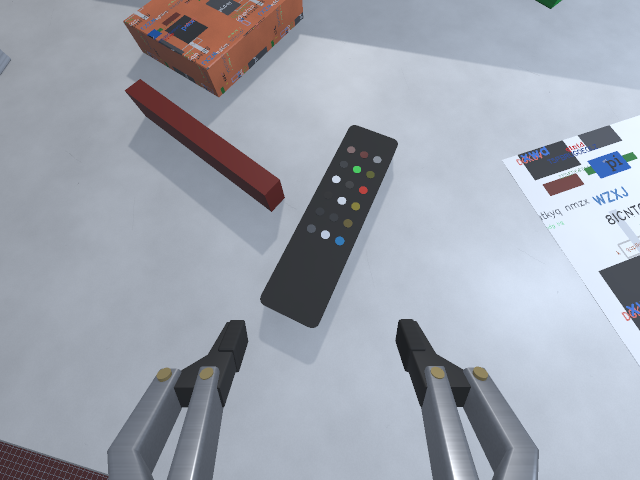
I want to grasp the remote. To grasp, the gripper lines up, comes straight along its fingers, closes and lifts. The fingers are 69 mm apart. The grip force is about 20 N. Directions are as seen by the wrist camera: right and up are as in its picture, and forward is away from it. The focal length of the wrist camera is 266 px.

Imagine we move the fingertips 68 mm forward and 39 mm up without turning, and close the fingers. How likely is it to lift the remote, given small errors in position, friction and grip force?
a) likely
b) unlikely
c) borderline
b

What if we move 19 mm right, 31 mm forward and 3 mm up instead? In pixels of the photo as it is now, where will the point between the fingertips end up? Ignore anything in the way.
[354, 307]

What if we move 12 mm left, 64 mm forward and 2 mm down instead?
[303, 303]

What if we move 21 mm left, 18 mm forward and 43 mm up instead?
[282, 238]

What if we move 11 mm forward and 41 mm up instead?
[321, 242]

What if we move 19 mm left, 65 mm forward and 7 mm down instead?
[294, 309]

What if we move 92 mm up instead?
[321, 132]

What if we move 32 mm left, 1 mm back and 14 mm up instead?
[252, 299]
